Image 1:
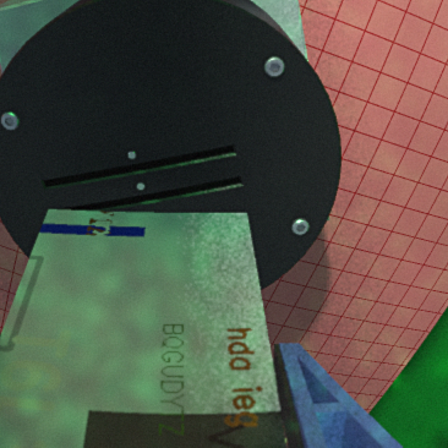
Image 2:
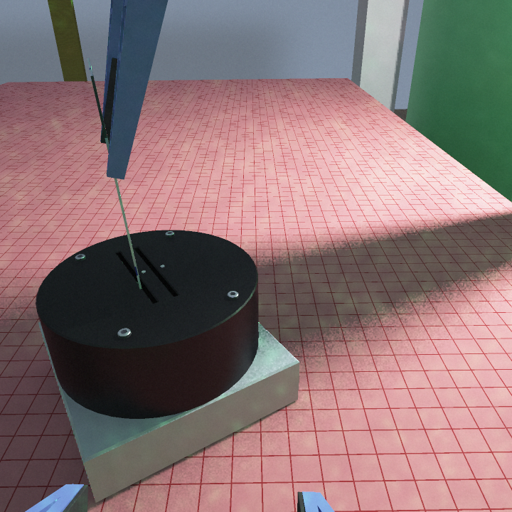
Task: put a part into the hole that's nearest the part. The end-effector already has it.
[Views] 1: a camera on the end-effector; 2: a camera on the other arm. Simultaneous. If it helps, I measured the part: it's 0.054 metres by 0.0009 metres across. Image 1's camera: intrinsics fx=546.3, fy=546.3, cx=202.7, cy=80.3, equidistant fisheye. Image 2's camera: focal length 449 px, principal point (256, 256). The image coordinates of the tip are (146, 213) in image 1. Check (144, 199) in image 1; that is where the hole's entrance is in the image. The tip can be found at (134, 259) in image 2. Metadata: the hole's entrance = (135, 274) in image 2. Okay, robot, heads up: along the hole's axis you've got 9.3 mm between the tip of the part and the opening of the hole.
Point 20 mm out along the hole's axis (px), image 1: (138, 237)
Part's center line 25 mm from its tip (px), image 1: (140, 272)
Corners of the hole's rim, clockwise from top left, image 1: (54, 210), (238, 178), (239, 184), (56, 217)
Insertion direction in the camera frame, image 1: [-0.02, -0.29, 0.96]
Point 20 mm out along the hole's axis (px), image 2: (128, 238)
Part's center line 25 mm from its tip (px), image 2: (123, 211)
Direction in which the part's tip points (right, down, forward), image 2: [0.06, 0.86, 0.51]
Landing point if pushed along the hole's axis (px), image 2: (136, 275)
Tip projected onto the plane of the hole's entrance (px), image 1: (149, 197)
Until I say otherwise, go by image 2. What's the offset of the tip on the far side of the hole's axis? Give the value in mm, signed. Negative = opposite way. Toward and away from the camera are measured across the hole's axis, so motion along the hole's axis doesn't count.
-1.3
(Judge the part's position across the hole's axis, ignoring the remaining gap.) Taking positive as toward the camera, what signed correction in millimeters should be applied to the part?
-1.3 mm
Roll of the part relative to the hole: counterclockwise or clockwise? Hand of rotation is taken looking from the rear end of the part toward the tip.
Clockwise
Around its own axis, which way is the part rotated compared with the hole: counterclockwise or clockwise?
Clockwise
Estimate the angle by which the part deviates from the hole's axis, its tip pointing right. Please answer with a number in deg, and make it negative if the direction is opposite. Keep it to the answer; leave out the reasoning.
+3
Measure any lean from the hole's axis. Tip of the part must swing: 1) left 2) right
1
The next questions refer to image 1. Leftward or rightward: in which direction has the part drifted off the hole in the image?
Rightward
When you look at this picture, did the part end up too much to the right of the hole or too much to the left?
right
